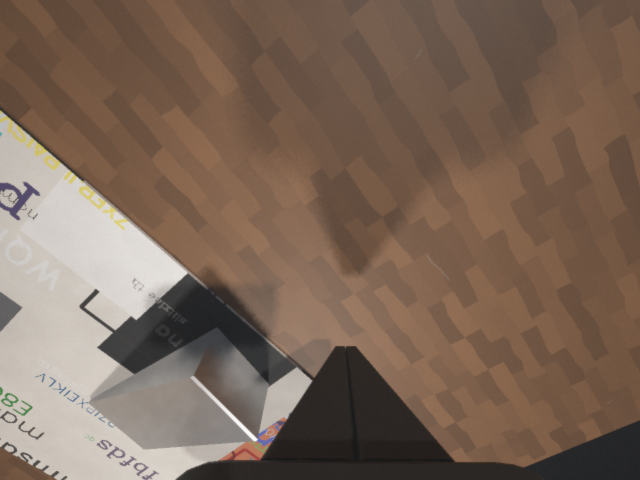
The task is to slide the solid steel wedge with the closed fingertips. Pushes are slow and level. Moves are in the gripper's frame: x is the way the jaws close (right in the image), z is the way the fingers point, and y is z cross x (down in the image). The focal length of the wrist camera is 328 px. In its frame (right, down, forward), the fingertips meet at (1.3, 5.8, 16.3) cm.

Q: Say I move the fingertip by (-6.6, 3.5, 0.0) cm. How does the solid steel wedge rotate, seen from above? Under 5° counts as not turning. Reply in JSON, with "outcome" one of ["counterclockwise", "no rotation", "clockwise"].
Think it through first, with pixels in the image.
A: The push goes from (345, 357) to (221, 408).
In the image, it goes mostly left.
The center of mass is at (188, 398). Projected to the push's height, it's at (175, 427).
The push's line passes through the center of mass.
Pushing left, through the center of mass, slides it with almost no turn.
Answer: {"outcome": "no rotation"}
